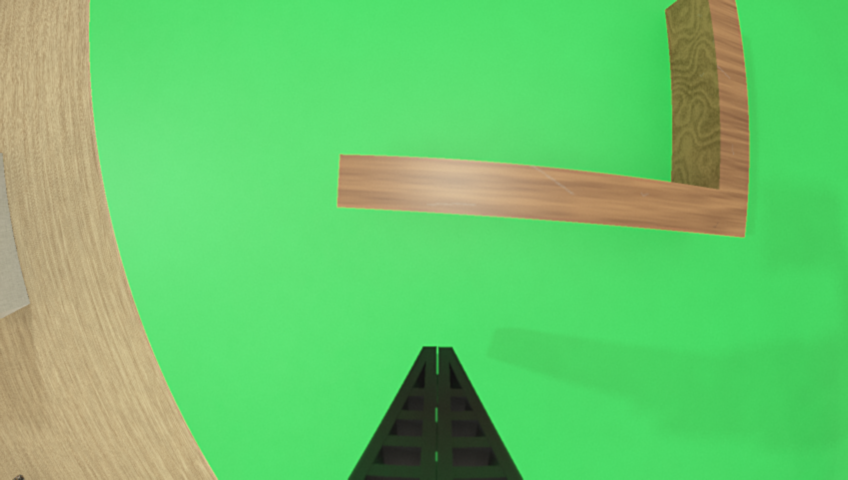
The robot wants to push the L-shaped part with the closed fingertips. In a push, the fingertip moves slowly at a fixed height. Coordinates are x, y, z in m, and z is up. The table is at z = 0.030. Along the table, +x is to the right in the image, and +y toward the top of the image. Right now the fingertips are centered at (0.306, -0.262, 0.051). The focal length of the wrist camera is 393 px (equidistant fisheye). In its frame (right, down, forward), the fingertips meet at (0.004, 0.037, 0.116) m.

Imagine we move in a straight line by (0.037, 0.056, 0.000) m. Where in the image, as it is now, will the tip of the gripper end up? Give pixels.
(565, 175)

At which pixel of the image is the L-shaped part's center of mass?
(624, 151)

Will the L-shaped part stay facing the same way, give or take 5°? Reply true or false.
false
